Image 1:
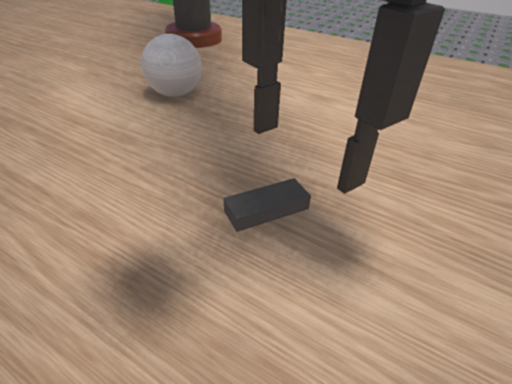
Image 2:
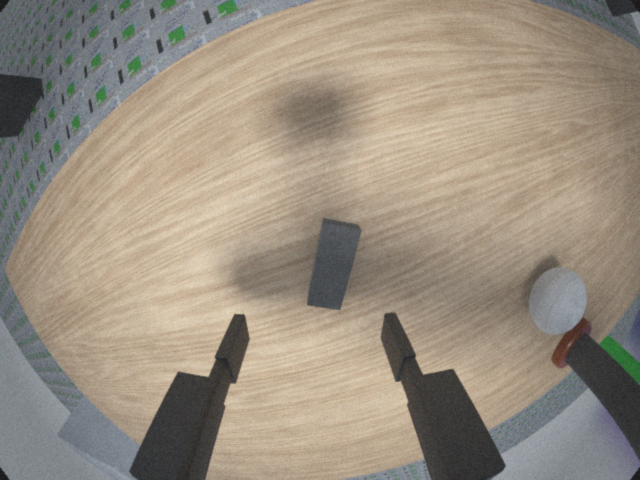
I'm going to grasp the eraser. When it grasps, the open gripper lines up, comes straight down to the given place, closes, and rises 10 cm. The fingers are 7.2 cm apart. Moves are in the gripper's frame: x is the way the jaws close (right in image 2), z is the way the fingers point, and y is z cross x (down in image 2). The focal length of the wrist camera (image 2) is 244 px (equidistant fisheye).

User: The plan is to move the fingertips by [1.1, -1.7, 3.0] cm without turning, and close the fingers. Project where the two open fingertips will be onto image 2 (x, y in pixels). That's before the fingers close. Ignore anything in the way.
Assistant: [273, 274] and [390, 272]

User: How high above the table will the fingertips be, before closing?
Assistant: 1.6 cm

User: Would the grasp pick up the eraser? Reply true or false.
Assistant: false
